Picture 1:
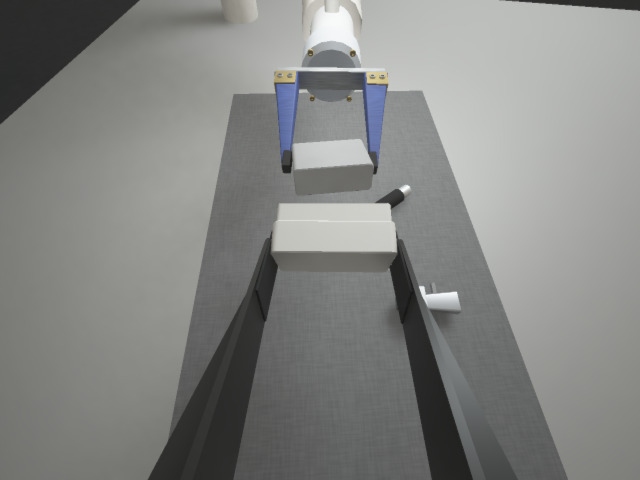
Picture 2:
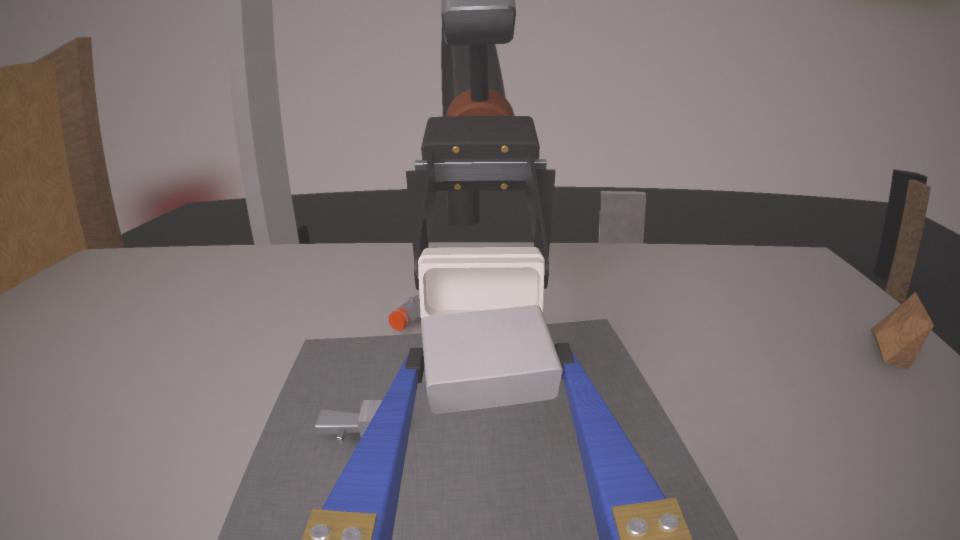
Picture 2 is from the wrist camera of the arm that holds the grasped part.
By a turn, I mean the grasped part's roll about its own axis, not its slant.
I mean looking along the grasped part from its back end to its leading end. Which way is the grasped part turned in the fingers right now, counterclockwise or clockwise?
Clockwise
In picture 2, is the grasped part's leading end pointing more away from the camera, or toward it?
Away
